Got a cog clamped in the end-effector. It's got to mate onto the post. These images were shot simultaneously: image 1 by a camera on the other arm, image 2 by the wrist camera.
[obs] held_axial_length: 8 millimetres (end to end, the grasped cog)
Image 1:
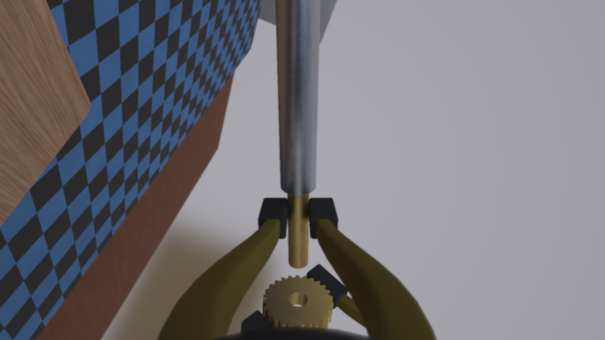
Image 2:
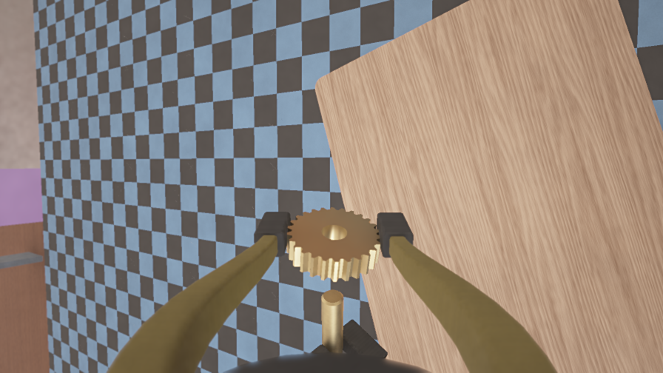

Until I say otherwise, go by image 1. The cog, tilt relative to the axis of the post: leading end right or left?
Right

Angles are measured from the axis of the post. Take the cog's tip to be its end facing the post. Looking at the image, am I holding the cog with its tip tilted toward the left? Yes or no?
No

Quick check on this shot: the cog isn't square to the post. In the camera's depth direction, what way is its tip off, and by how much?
Away from the camera, 3°

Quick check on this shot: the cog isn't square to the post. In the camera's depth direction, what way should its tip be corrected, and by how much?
Toward the camera, 3°
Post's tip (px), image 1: (298, 263)
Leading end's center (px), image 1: (298, 299)
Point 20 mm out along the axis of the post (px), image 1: (298, 294)
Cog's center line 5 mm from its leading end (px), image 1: (297, 306)
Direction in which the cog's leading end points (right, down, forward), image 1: [0.06, -0.90, -0.42]
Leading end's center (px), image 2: (332, 250)
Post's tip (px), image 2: (332, 296)
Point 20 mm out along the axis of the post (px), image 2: (332, 256)
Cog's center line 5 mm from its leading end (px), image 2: (333, 239)
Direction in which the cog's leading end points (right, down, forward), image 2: [-0.07, 0.88, 0.47]
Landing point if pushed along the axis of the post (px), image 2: (332, 296)
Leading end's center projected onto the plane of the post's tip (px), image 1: (298, 263)
